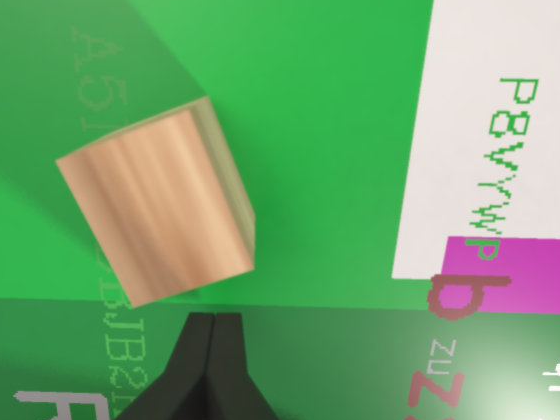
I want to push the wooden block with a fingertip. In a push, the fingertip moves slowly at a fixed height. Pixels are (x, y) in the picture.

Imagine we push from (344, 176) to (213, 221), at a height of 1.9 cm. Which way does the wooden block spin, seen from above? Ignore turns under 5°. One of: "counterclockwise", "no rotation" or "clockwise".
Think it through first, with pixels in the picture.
In the picture, it goes mostly left.
The center of mass is at (173, 192). Projected to the push's height, it's at (169, 200).
The push's line passes below the center of mass.
Pushing left, below the center of mass, turns it clockwise.
Answer: clockwise
